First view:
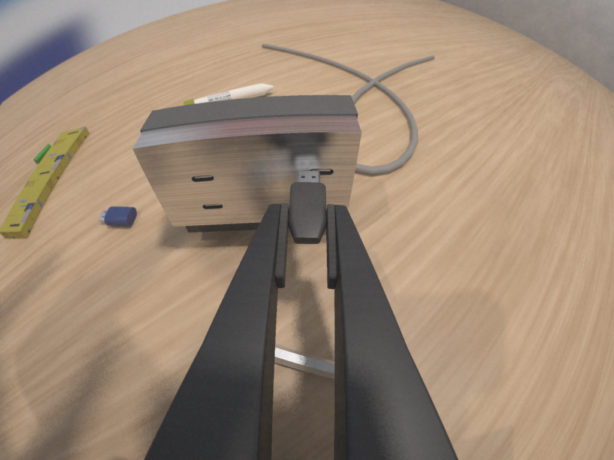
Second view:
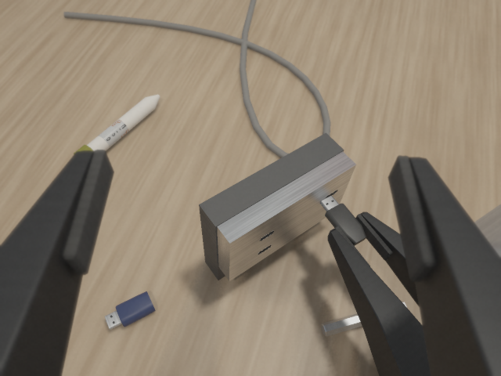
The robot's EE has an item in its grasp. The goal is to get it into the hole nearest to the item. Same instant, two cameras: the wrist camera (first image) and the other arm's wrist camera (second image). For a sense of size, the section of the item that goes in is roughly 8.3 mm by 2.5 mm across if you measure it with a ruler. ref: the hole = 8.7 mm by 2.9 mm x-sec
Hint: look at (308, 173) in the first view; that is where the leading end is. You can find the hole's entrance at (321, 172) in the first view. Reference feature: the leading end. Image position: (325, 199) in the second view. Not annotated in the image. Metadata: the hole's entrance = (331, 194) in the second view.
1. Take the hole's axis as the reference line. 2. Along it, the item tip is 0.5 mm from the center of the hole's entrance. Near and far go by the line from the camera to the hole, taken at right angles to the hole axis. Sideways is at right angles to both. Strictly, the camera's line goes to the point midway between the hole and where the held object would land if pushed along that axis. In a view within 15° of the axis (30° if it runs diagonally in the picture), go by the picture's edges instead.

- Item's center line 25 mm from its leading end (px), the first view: (307, 230)
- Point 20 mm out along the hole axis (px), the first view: (327, 215)
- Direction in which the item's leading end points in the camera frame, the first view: [0.02, -0.81, 0.58]
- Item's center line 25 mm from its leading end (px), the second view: (355, 235)
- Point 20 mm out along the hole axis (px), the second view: (357, 221)
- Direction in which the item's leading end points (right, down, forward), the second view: [-0.52, -0.73, 0.45]
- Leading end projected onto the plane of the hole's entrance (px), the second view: (325, 198)
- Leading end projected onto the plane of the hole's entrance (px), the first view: (308, 172)
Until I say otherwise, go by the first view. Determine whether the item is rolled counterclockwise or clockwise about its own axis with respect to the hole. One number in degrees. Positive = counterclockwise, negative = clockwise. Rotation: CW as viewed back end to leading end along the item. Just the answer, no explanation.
0
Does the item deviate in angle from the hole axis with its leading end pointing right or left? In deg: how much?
Right, 4°
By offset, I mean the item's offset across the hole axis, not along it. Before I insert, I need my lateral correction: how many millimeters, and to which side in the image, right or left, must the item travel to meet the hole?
5 mm, right
